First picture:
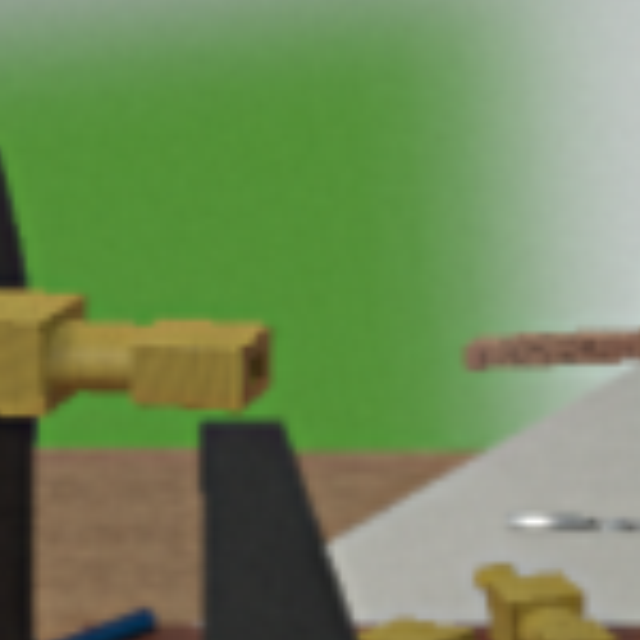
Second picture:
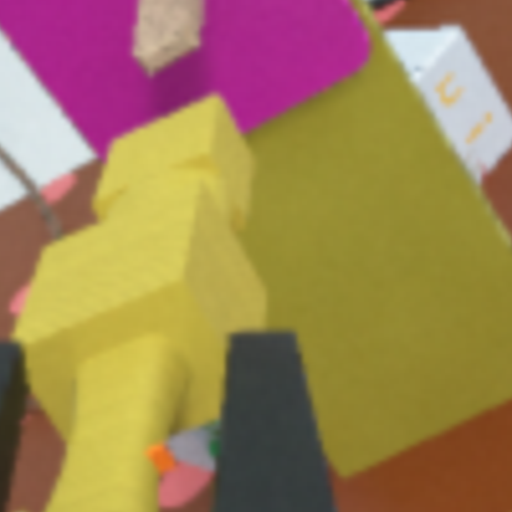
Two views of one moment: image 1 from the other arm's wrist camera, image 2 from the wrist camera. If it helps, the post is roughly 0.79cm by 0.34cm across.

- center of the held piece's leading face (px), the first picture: [257, 368]
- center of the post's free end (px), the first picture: [467, 353]
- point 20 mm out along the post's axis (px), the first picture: [328, 360]
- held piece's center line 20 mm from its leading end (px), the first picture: [125, 359]
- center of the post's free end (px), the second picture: [166, 53]
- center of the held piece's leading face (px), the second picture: [183, 152]
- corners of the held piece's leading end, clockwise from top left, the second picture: [110, 141], [218, 92], [256, 163], [150, 210]
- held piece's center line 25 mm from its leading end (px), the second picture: [161, 250]
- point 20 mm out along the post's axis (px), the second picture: [161, 126]
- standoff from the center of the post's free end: 29.6 mm
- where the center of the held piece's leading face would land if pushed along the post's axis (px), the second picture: [189, 40]
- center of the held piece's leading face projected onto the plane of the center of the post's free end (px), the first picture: [462, 358]

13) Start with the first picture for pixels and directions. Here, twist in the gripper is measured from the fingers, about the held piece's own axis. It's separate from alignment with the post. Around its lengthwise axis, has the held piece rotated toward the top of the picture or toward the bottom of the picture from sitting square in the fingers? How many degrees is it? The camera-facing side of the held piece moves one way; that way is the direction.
23° up

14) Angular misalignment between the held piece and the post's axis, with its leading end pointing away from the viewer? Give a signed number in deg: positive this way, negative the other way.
1

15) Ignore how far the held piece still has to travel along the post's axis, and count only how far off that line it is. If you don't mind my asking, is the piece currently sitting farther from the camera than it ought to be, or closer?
closer

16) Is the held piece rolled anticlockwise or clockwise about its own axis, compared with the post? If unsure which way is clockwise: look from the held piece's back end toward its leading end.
clockwise

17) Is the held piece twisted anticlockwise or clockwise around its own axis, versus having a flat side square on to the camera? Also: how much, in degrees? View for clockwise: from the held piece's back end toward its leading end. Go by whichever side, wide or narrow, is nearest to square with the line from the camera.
Can't tell exactly from this view: probably between 35° clockwise and 4° clockwise. A closer look or another angle would help.

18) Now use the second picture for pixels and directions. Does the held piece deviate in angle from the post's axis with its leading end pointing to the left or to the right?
right

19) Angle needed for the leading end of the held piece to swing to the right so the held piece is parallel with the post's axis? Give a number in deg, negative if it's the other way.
-4
